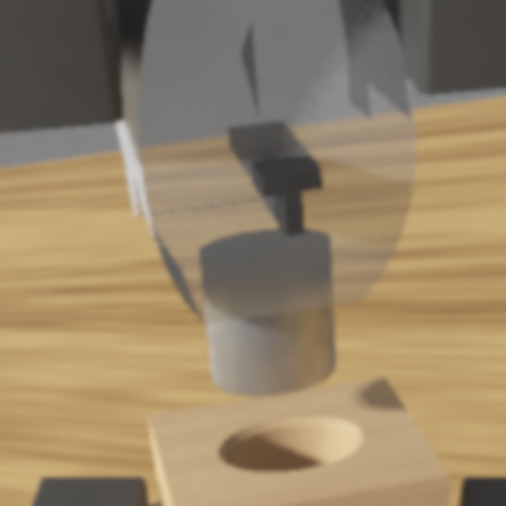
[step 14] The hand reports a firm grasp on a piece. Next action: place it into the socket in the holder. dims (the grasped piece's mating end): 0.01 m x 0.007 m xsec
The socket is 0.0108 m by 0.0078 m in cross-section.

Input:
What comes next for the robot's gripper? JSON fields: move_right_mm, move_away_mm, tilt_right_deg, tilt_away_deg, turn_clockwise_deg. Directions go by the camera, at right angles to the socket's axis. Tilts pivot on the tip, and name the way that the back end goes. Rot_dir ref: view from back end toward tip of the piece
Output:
{"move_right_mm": 0.8, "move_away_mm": -1.7, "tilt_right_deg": 0, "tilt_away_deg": 0, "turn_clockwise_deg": 0}
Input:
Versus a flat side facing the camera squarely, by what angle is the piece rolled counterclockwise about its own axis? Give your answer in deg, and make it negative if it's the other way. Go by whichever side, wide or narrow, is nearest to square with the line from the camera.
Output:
9.8
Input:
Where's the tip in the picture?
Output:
x=275, y=376
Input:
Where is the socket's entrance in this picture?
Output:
x=290, y=443
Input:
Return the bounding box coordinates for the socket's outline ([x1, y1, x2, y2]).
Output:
[224, 419, 355, 468]
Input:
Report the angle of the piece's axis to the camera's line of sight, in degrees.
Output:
64.5°
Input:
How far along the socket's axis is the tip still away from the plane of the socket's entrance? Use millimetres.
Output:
5.2 mm
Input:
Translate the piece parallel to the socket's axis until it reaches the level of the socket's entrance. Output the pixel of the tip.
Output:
x=280, y=434
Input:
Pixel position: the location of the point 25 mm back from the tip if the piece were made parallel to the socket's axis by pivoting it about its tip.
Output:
x=247, y=32
